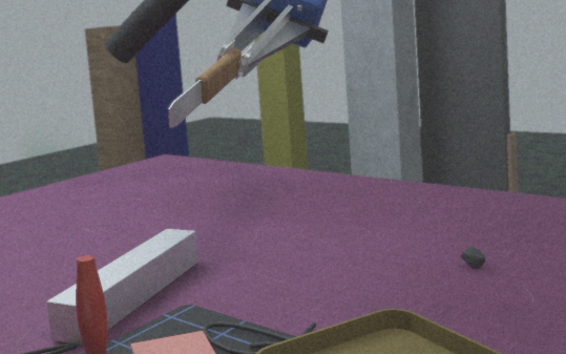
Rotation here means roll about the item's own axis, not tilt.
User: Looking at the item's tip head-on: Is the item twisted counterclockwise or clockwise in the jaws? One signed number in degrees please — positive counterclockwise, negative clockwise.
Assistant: +16.5

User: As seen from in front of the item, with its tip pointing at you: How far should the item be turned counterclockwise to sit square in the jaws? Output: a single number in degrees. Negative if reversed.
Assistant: -16.5
